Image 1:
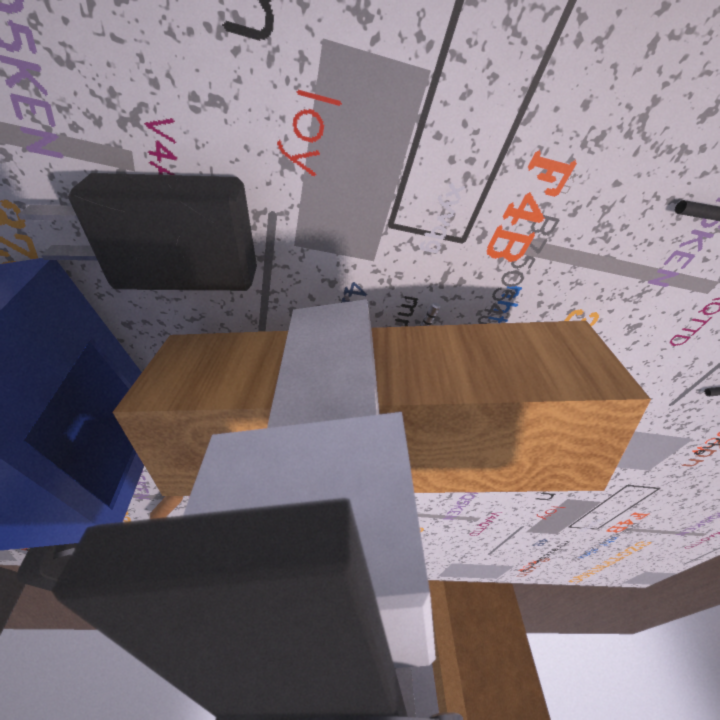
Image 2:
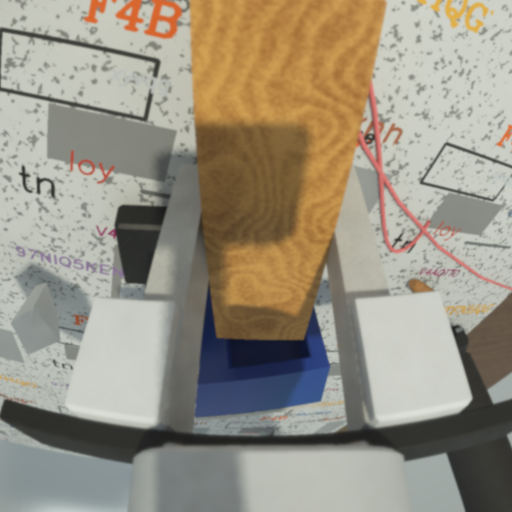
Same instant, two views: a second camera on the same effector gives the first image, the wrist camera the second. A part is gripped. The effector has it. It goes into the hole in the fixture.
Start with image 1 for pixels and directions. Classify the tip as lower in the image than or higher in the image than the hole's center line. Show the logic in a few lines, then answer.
Tip at (164, 413), hole at (102, 423)
Gap along the axis ≈ 22.8 mm
Pushed straight in, it lands at (101, 420)
Its miss has a component of 2.6 px toward the top of the picture
Scale that way ≈ 2.88 px/mm
Offset = 2.6 / 2.88 = 0.9 mm
Answer: Higher
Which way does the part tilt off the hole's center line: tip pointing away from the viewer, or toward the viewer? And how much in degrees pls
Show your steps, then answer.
Tip at (164, 413)
50 mm back along its center line: (307, 409)
If it were straight, that would be at (306, 395)
The difference has a component of 0.6 px away from the viewer
At about 0.62 px/mm, that's 0.6 / 0.62 = 1.0 mm
Its rear end leans asin(1.0 / 50) = 1° that way, so its tip points toward the viewer
Answer: 1° toward
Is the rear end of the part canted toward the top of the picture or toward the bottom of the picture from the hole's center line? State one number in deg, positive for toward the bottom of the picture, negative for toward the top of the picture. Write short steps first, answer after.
Tip at (164, 413)
50 mm back along its center line: (307, 409)
If it were straight, that would be at (306, 395)
The difference has a component of 14.0 px toward the bottom of the picture
At about 2.97 px/mm, that's 14.0 / 2.97 = 4.7 mm
Its rear end leans asin(4.7 / 50) = 5° that way, so its tip points toward the top of the picture
Answer: +5
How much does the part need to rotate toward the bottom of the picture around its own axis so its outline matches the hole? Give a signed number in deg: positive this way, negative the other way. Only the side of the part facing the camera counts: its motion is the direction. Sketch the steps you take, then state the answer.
Across its tip, its midline runs from (143, 370) to (181, 449)
Matched to the hole, that would run from (139, 376) to (184, 443)
So it's rolled about 8° toward the top of the picture
Answer: +8
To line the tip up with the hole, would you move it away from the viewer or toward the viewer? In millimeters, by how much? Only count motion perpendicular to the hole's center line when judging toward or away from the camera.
0.1 mm away
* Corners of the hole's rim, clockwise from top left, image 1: (92, 341), (151, 412), (111, 506), (27, 439)
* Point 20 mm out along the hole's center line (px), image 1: (156, 416)
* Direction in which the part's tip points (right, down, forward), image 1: [-1.00, 0.03, 0.05]
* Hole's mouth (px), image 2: (263, 327)
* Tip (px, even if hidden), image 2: (260, 303)
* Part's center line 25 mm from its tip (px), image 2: (262, 274)
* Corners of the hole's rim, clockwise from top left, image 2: (222, 300), (295, 291), (310, 355), (228, 367)
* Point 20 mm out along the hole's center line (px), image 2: (262, 307)
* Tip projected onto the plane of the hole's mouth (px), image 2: (262, 326)
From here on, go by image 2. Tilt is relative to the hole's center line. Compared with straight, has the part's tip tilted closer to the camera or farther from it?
Farther from the camera.
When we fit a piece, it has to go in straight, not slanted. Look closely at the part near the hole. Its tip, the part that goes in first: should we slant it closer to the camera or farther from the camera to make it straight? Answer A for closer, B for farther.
A
